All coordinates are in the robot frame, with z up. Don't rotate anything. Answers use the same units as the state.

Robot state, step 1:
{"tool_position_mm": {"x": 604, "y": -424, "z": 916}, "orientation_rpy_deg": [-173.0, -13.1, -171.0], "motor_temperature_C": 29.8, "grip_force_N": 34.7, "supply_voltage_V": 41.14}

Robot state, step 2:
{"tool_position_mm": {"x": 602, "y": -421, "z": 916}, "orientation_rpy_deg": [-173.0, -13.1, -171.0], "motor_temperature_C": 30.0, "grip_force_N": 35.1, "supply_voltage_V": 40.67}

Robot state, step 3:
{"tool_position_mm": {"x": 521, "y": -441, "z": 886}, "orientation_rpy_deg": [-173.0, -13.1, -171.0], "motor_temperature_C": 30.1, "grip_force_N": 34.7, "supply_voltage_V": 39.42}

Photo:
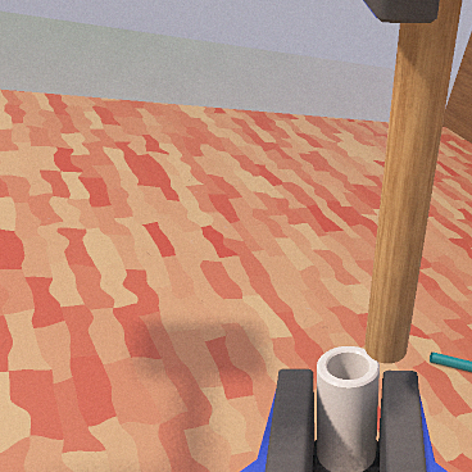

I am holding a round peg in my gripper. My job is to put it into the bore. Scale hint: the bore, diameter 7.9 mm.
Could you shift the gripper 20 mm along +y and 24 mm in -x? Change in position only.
{"x": -24, "y": 20, "z": 0}
